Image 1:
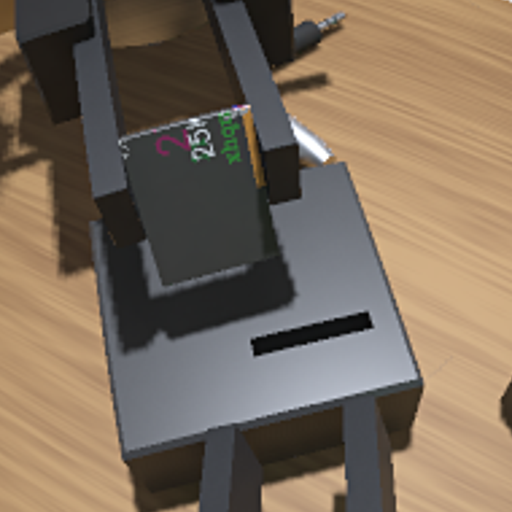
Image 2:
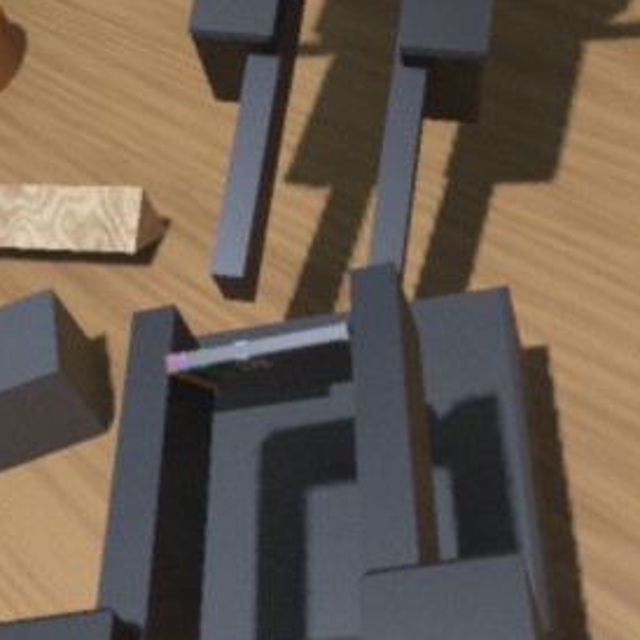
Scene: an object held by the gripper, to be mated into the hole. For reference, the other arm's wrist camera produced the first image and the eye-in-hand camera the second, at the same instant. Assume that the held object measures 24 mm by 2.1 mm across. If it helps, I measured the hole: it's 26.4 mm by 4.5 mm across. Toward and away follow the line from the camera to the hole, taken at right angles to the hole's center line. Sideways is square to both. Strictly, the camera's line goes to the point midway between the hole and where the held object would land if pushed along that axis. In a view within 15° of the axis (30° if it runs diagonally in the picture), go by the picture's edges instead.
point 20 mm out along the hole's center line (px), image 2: [218, 328]
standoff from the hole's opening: 16.2 mm
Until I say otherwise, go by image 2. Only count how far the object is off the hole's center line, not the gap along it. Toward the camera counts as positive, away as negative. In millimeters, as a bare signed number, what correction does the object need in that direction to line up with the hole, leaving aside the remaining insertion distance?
-16.1
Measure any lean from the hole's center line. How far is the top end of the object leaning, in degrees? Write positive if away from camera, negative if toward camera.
-25°
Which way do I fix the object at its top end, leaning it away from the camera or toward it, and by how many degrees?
Away from the camera, 25°
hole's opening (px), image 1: [311, 333]
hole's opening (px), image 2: [258, 396]
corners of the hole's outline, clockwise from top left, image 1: [249, 339], [368, 310], [374, 328], [254, 357]
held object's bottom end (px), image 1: [220, 269]
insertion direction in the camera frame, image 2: [0.26, 0.61, 0.75]
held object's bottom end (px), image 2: [317, 381]
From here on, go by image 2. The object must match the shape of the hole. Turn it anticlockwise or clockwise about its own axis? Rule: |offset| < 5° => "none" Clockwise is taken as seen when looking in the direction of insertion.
none
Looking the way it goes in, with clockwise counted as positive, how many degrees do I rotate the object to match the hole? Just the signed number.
+2
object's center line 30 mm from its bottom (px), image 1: [185, 130]
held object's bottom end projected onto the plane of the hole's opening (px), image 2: [344, 436]
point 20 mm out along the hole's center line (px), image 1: [308, 284]
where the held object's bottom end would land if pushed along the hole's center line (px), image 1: [231, 309]
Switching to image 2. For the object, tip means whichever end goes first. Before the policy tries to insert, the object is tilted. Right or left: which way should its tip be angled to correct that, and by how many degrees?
Left, 10 degrees
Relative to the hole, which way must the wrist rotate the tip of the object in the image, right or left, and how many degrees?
Left, 10 degrees
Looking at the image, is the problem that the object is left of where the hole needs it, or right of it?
It's right of it.
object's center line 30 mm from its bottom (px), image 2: [259, 349]
